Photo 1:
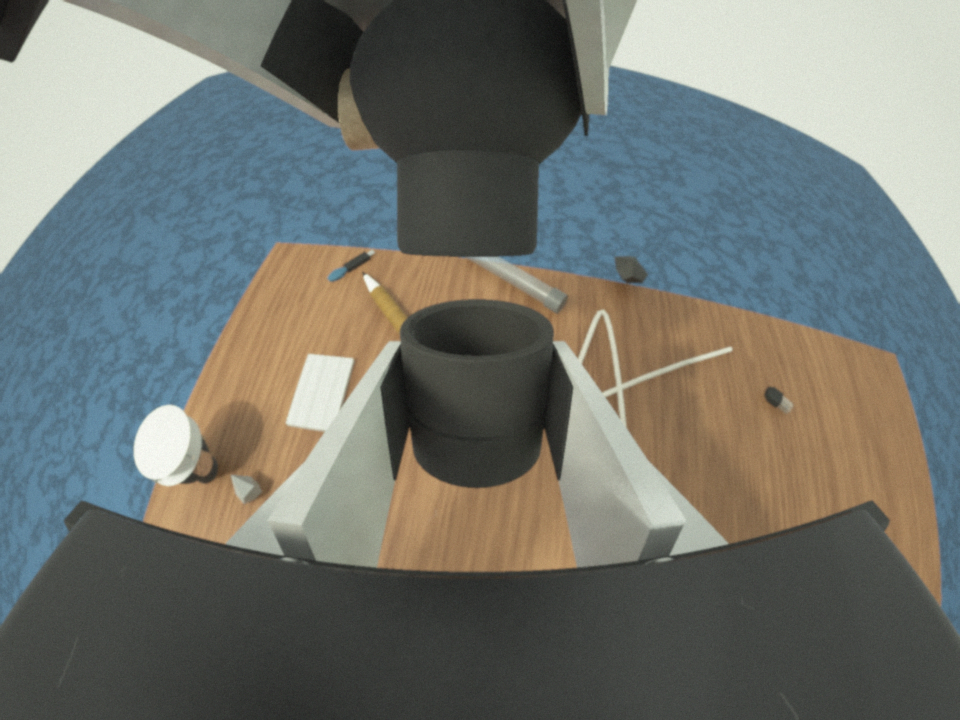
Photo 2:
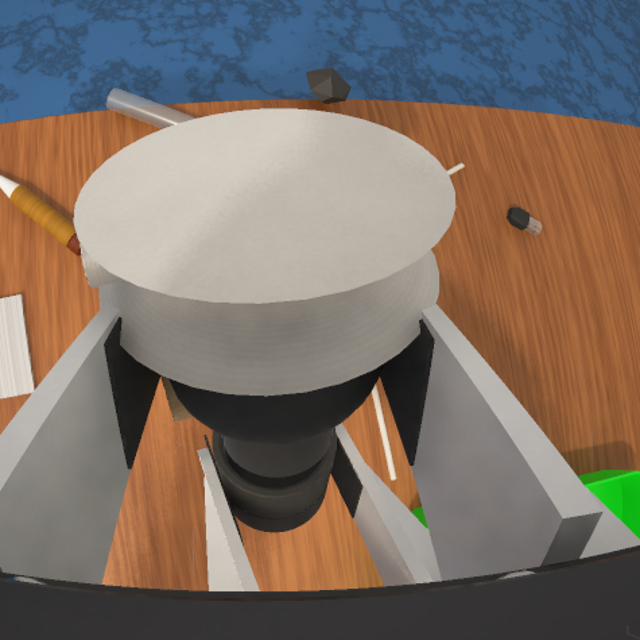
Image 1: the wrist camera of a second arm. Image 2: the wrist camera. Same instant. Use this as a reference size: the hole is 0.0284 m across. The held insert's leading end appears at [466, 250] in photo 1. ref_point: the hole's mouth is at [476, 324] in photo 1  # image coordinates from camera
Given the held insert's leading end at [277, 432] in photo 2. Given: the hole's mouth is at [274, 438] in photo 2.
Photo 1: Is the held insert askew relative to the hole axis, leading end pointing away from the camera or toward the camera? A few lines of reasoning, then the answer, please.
If it were straight, the held insert would be seen about 77° from end-on
It's seen about 86° from end-on
Its back end leans 86 - 77 = 9° away from the camera, so its leading end points toward the camera
Final answer: Toward
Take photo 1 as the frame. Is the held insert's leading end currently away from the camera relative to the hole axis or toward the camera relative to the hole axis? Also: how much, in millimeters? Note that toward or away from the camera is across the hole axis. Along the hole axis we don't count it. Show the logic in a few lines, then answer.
Photo 1: leading end at [466, 250], hole at [476, 324]
Photo 2: leading end at [277, 432], hole at [274, 438]
Let g be the gap along the axis, d the offset away from photo 1's camera, and s the offset to the right in photo 1
s ≈ -2.0 mm
In photo 1 it looks 13.9 mm out along the axis: 0.92 g + 0.39 d = 13.9
In photo 2 it looks 1.5 mm out along the axis: 0.44 g + 0.84 d + 0.33 s = 1.5
Solving: g = 18.0 mm, d = -6.9 mm
Final answer: 6.9 mm toward
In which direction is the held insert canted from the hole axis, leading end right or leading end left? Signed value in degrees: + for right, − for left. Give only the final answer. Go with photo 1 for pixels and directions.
-1
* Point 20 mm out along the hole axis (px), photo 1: [476, 234]
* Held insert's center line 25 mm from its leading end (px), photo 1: [468, 122]
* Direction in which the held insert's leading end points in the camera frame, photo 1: [-0.01, 0.94, 0.34]
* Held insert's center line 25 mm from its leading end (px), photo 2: [273, 361]
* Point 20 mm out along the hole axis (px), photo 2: [274, 402]
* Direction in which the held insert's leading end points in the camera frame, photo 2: [0.05, 0.73, 0.69]
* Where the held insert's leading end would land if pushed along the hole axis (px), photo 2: [276, 462]
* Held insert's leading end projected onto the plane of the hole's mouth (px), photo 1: [467, 337]
